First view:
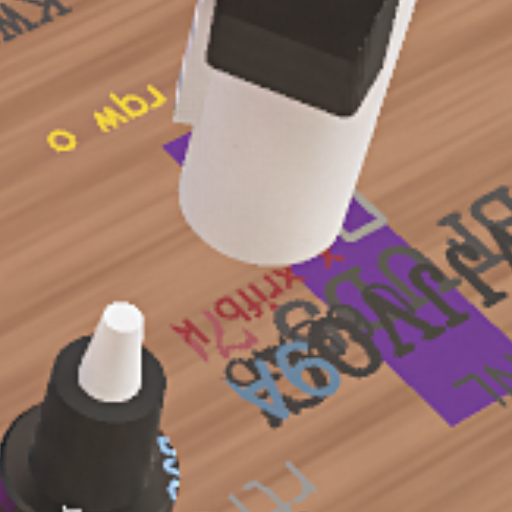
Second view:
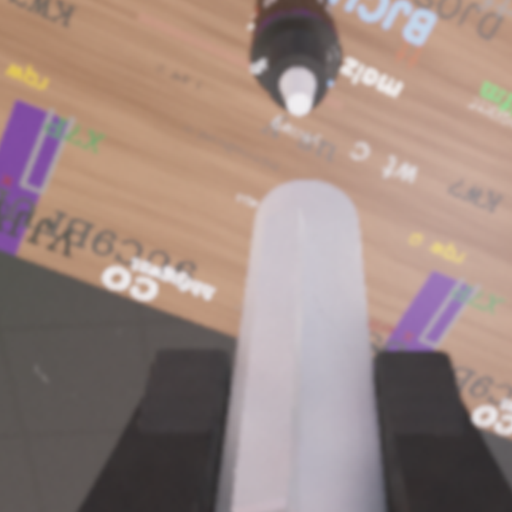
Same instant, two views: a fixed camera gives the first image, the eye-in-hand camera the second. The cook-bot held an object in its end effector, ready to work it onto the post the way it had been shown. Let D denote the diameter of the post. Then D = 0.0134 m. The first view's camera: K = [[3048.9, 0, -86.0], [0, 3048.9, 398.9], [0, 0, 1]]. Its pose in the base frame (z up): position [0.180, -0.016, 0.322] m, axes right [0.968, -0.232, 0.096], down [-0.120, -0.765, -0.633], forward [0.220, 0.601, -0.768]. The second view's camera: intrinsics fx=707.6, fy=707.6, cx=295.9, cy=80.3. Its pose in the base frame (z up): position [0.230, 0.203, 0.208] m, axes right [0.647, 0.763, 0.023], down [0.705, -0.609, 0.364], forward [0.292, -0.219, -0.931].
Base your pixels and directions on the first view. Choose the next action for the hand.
Tilt the object's tail end 3° farther from the camera, pivoting on its leading end. Move the object 10.4 mm left and 1.9 mm farther from the camera. Then guide it straight on.
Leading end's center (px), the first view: [260, 202]
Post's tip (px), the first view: [123, 317]
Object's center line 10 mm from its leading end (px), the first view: [280, 133]
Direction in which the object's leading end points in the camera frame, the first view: [-0.10, 0.59, 0.80]
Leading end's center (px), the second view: [306, 223]
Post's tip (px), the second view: [299, 104]
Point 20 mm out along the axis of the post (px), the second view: [302, 155]
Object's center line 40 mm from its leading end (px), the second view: [302, 443]
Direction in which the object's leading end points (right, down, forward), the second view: [0.02, -0.39, 0.92]
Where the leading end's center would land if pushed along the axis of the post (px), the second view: [302, 156]
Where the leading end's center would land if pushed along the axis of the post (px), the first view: [219, 354]

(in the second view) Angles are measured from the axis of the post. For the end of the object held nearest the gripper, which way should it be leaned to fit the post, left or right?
right

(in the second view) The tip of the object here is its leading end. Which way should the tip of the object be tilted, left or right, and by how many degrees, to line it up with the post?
Left, 3 degrees

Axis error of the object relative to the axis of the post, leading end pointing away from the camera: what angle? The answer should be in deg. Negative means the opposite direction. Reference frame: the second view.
-1
